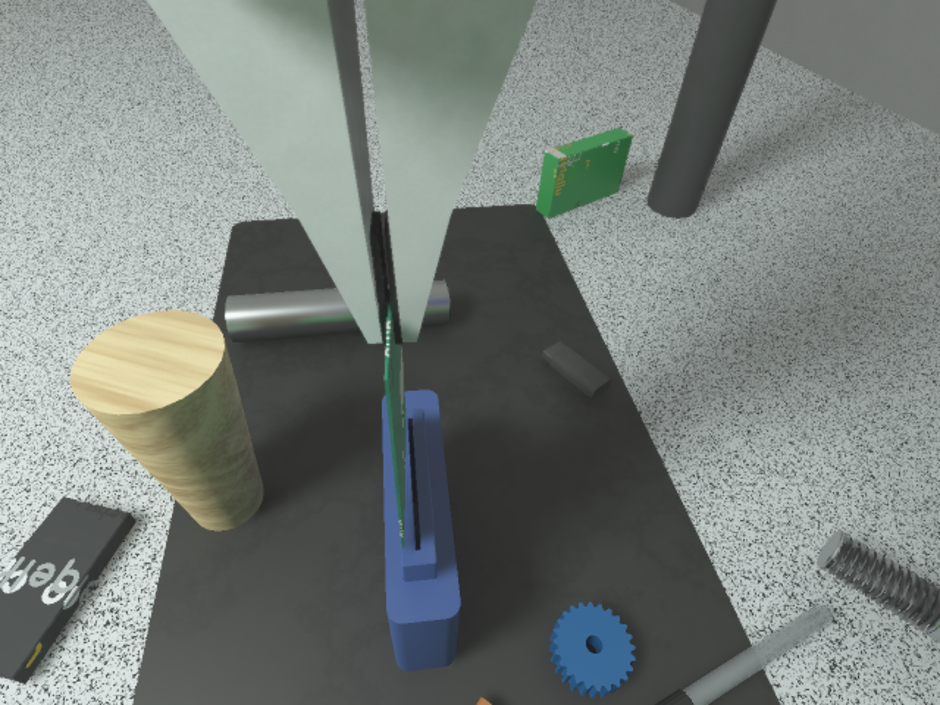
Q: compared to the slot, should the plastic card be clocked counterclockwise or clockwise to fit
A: counterclockwise
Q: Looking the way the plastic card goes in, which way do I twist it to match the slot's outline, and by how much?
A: Counterclockwise, 3.3°
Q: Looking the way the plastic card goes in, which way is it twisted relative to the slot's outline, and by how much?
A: Clockwise, 3.3°
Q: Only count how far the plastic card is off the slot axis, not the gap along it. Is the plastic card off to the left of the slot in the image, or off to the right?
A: It's off to the left.
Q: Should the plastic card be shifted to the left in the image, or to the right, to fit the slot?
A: It should be shifted to the right.
